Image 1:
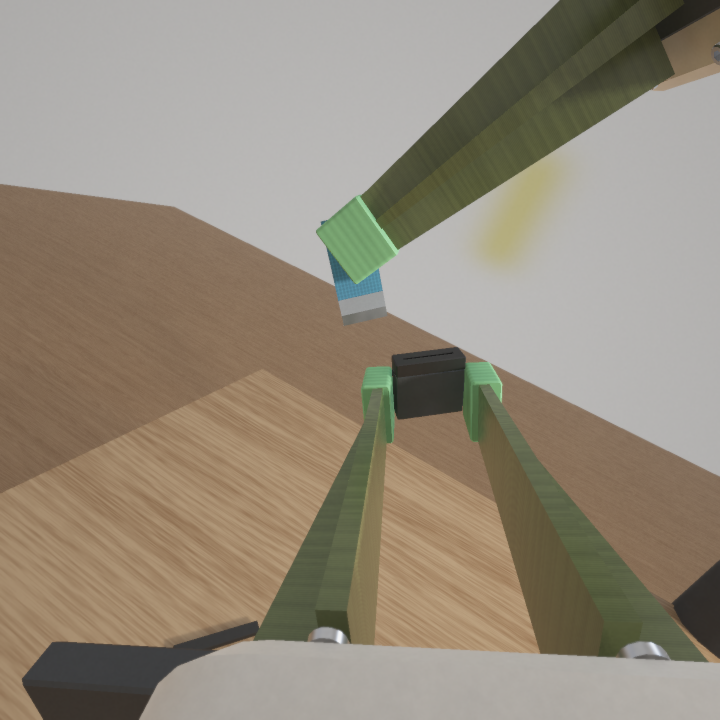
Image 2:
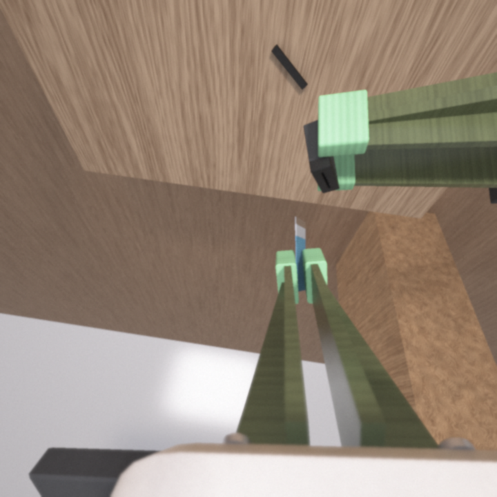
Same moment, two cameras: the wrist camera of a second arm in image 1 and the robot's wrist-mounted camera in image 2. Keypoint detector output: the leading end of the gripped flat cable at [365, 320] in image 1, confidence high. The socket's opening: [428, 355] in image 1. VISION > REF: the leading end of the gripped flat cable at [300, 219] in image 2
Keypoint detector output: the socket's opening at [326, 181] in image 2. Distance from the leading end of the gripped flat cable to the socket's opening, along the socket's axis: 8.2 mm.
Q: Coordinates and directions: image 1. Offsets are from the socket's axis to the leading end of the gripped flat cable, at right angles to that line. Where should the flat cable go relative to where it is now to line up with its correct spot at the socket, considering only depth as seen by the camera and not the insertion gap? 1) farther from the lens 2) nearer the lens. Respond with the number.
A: 2

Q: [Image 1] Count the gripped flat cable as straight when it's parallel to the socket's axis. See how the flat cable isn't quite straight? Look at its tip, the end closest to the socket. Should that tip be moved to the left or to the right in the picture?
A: Left

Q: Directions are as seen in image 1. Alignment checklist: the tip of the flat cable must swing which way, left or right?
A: left

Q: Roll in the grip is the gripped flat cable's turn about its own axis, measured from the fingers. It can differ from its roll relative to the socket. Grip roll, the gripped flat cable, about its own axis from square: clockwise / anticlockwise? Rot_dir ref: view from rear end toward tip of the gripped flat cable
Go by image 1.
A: anticlockwise

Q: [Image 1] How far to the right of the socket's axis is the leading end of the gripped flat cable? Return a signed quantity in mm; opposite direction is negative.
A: -22.9

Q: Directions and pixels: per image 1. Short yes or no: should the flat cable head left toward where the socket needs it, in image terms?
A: No

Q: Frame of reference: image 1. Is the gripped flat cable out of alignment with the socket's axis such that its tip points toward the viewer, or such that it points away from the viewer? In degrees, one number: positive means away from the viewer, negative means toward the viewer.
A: -7

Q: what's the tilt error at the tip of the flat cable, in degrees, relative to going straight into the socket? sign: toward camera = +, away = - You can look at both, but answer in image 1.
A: +7°
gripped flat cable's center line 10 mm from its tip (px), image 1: [360, 295]
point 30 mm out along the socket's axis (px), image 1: [429, 273]
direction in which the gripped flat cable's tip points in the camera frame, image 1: [0.20, 0.92, 0.34]
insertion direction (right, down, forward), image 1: [0.07, 0.88, 0.48]
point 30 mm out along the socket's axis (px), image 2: [337, 243]
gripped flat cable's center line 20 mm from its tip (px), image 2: [300, 255]
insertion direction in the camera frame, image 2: [-0.08, -0.96, 0.25]
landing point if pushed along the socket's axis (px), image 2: [298, 205]
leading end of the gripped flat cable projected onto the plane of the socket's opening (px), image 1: [366, 339]

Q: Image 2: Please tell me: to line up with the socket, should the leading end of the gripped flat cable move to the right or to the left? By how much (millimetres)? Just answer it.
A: 15.2 mm right

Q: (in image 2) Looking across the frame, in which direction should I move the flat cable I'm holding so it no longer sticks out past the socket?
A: To the right.
